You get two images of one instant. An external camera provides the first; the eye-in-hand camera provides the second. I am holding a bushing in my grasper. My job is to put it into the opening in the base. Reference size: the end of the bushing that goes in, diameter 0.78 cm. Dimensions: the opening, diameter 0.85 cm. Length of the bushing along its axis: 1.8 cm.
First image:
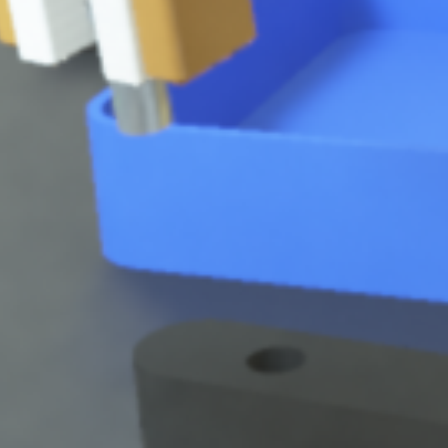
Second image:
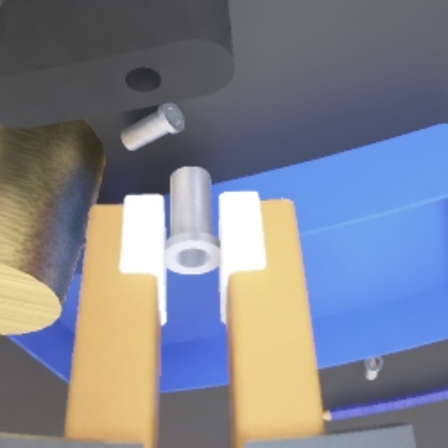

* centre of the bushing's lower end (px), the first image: [145, 123]
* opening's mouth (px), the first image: [276, 359]
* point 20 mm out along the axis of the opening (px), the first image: [264, 229]
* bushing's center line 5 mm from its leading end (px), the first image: [139, 89]
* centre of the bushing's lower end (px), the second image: [190, 179]
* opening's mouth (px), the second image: [143, 80]
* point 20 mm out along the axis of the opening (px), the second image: [141, 145]
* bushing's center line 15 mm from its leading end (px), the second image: [192, 242]
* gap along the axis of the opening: 37.1 mm
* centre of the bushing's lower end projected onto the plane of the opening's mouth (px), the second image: [186, 47]
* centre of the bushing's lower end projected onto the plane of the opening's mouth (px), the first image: [171, 369]
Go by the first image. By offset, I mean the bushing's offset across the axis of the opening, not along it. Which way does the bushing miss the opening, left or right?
left
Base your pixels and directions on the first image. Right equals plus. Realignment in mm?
14.7 mm
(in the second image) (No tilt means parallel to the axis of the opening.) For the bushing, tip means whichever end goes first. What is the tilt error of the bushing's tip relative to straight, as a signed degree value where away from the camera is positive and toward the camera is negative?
+5°
